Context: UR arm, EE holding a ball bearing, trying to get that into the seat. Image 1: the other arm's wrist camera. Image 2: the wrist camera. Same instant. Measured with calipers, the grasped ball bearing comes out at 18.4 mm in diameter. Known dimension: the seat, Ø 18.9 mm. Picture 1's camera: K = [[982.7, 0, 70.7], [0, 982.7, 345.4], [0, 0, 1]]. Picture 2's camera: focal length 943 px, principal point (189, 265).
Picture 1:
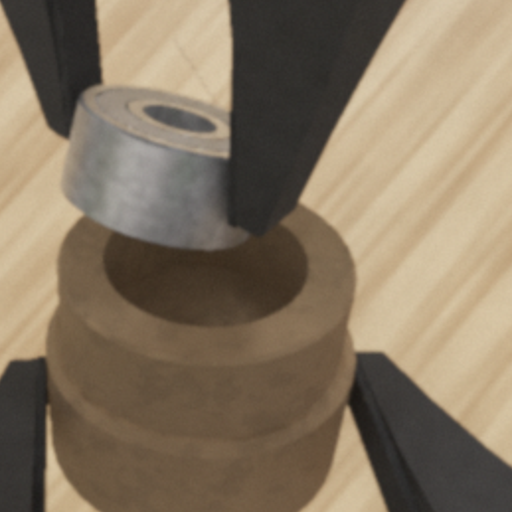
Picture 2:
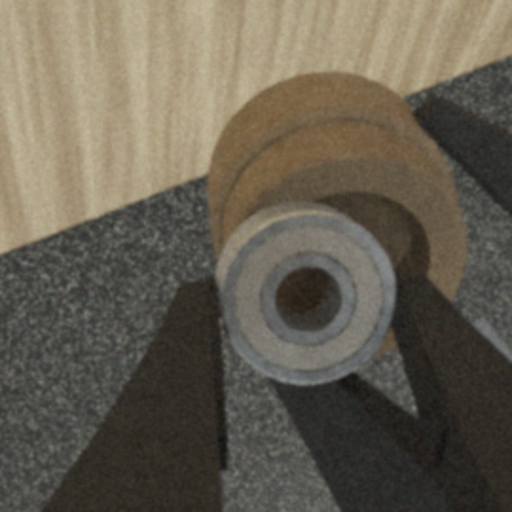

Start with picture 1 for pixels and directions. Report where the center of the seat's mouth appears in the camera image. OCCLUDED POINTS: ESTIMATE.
(204, 258)
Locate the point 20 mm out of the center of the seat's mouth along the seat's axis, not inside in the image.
(221, 58)
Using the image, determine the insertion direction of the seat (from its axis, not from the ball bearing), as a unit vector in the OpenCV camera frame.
[0.03, 0.73, 0.68]
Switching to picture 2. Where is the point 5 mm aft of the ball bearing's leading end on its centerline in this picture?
(303, 292)
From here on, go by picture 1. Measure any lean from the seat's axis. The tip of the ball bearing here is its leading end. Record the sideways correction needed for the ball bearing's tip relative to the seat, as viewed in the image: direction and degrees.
Right, 13°
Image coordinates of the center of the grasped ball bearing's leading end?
(155, 204)
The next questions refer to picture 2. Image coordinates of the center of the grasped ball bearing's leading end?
(297, 282)
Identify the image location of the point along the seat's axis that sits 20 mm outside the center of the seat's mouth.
(381, 370)
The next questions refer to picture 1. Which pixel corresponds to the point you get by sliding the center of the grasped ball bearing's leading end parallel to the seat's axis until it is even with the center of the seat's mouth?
(154, 232)
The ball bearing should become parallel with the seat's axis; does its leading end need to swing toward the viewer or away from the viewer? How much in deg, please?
15 degrees away
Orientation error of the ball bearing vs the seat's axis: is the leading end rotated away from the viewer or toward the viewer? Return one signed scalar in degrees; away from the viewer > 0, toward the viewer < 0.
-15
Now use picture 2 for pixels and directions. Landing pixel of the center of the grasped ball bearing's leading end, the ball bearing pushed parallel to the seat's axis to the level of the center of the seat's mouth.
(294, 268)
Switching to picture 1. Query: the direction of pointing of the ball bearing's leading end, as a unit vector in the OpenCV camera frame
[-0.22, 0.85, 0.49]
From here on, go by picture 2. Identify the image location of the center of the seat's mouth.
(347, 265)
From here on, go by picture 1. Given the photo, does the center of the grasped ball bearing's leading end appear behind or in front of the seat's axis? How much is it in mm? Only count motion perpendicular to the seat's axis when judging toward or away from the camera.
3.8 mm behind
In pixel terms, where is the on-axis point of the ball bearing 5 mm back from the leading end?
(169, 154)
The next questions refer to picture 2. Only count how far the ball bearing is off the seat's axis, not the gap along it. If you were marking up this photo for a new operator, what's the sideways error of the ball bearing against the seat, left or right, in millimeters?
Left, 6.0 mm
